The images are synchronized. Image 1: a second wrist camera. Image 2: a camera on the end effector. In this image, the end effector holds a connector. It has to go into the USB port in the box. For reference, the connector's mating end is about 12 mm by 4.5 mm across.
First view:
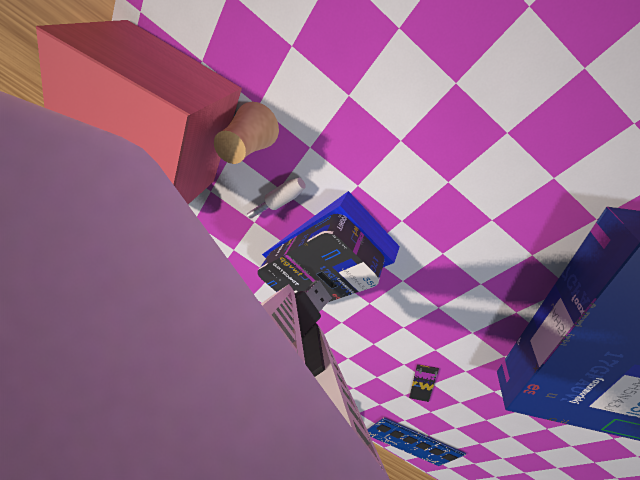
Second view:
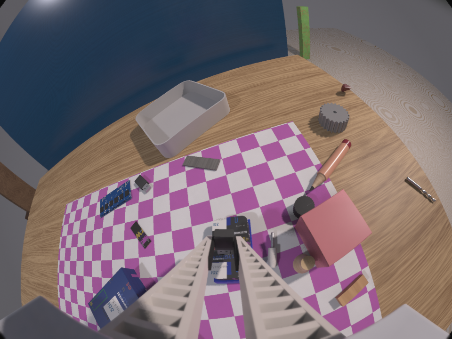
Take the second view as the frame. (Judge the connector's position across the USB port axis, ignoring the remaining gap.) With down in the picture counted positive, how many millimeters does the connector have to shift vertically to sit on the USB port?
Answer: -1.7 mm
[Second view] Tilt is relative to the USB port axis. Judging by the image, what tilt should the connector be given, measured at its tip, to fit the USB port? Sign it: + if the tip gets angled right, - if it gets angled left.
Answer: 15°
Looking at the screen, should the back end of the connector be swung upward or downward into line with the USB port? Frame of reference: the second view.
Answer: downward
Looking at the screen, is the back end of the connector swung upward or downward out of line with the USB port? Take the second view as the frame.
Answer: upward
